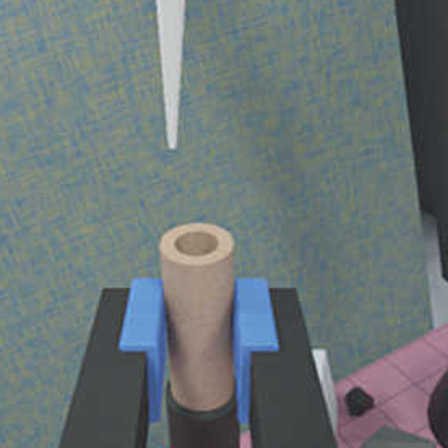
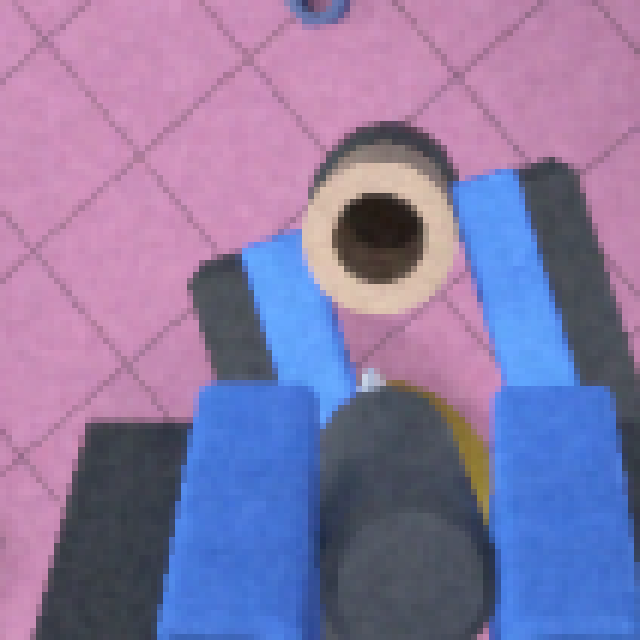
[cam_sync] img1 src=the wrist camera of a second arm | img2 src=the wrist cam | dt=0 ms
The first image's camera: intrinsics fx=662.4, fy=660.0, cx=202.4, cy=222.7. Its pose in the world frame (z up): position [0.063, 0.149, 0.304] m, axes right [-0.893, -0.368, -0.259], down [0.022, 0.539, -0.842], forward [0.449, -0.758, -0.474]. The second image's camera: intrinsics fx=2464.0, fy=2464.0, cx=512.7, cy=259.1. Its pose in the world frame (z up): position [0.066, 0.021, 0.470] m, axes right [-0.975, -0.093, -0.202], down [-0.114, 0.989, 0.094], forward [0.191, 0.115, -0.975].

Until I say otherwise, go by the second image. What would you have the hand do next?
Swing the grasped pipette's rear end 3° to the left, pivoting on its tip. Move the grasped pipette 9.9 mm toward the top of the picture. Then slide it straight in.
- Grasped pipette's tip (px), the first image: (172, 146)
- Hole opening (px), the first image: (196, 243)
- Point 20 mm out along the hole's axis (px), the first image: (193, 156)
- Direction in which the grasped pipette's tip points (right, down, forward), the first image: [-0.02, 0.83, 0.56]
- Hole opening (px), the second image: (379, 238)
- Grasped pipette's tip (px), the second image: (370, 376)
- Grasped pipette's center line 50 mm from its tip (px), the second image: (390, 477)
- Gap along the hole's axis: 26.9 mm
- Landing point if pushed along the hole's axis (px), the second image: (376, 338)
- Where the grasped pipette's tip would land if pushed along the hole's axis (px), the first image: (180, 271)

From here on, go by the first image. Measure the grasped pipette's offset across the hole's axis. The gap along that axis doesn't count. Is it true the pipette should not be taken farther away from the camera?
No

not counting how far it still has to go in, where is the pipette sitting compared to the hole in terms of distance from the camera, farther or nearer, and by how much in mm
nearer, 9.3 mm
